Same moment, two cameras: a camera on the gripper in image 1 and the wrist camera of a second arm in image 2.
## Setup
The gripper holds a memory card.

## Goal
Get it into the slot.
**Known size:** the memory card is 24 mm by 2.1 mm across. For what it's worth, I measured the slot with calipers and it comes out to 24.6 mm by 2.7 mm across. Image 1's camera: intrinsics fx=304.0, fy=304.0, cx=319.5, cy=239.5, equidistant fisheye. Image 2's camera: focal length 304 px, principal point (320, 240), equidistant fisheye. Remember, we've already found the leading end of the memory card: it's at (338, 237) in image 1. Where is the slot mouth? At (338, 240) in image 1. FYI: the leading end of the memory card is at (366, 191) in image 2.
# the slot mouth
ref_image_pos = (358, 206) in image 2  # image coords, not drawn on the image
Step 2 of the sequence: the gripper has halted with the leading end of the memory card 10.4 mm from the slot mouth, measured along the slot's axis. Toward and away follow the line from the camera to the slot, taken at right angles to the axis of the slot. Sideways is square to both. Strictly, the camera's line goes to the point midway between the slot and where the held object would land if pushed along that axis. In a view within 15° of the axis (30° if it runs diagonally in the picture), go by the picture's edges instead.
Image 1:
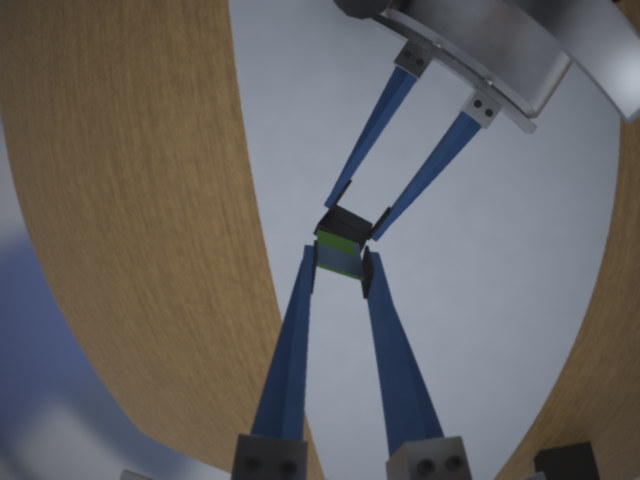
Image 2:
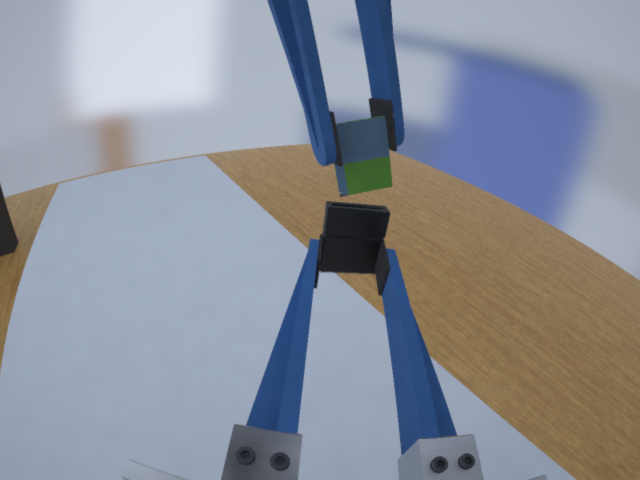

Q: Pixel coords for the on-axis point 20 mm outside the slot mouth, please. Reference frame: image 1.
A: (328, 257)
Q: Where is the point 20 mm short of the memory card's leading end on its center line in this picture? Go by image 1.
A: (339, 258)
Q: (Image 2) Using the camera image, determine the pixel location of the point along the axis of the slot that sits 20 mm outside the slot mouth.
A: (365, 165)
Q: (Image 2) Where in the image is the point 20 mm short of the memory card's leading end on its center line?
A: (360, 148)
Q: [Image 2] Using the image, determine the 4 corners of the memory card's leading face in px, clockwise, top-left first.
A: (339, 195), (391, 185), (392, 187), (340, 197)
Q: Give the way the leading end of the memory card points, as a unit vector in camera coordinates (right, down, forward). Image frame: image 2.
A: [0.18, 0.83, 0.53]
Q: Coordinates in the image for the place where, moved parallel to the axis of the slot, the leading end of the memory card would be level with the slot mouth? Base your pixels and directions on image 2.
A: (362, 212)
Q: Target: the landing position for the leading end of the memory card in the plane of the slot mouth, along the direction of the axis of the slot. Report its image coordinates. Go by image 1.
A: (342, 230)
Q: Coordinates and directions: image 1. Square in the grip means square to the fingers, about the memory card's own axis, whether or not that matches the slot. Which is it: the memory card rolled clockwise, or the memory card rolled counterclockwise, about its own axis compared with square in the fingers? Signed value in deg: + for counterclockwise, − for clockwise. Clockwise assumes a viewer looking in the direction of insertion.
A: -15
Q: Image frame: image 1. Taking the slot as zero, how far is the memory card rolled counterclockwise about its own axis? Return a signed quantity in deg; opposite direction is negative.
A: 1
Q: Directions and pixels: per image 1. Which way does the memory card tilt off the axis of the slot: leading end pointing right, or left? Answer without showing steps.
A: left
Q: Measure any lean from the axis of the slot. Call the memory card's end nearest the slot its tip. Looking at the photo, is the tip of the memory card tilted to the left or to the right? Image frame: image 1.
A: To the left.
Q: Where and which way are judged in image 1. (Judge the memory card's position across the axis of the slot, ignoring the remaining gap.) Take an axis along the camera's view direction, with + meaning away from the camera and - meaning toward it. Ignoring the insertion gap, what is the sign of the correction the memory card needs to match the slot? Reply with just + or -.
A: +
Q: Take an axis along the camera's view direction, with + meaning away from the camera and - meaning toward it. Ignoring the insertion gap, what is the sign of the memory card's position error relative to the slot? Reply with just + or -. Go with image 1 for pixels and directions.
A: -
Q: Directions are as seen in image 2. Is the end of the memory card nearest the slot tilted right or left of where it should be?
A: right
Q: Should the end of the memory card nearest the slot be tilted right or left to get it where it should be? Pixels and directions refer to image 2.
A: left
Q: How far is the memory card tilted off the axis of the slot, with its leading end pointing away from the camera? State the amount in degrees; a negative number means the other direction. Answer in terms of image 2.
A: 9
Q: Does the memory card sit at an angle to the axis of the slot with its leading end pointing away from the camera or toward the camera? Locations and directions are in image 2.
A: away
